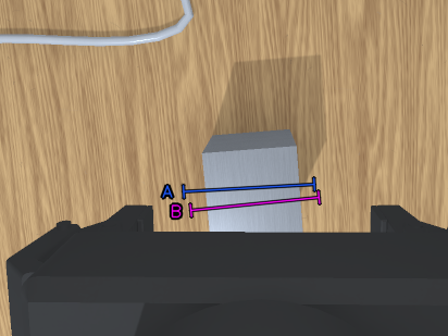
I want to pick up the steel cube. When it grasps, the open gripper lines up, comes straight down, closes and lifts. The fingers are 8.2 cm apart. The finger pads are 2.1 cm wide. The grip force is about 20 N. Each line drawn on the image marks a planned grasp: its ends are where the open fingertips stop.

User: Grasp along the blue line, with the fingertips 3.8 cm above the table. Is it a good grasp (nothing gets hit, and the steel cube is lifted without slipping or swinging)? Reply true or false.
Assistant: true
